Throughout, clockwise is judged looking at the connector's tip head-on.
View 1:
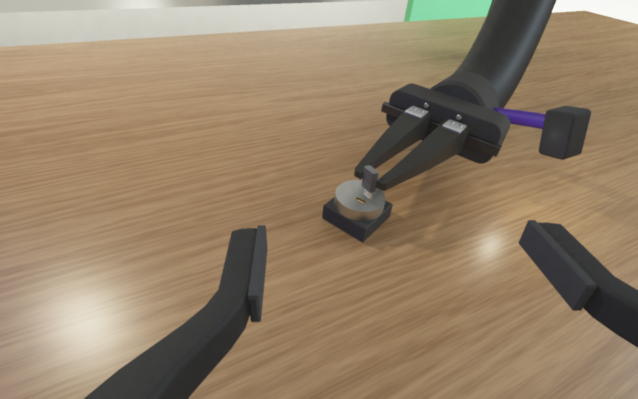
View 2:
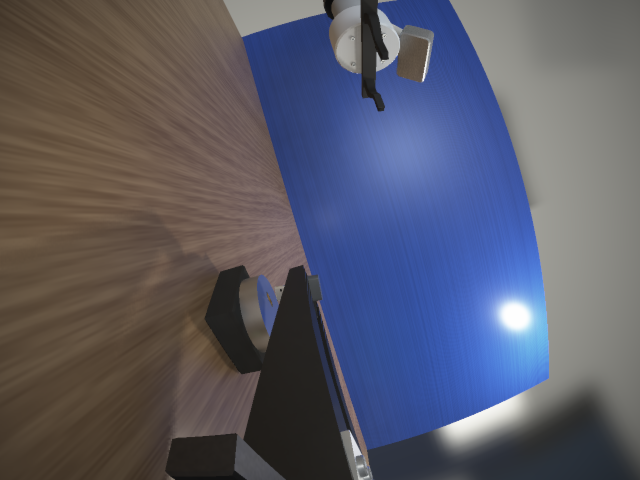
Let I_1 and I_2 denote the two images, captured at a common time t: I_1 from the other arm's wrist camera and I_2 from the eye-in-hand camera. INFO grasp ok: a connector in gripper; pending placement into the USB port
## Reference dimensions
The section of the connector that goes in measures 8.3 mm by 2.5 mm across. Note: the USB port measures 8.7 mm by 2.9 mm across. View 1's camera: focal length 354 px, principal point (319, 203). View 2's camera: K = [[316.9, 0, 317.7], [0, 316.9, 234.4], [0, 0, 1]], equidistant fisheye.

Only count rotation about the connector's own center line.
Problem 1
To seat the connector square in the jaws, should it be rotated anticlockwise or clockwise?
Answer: clockwise
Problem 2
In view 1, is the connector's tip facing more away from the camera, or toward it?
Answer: away
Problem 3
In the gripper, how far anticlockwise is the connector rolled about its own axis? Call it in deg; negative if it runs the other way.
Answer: 23
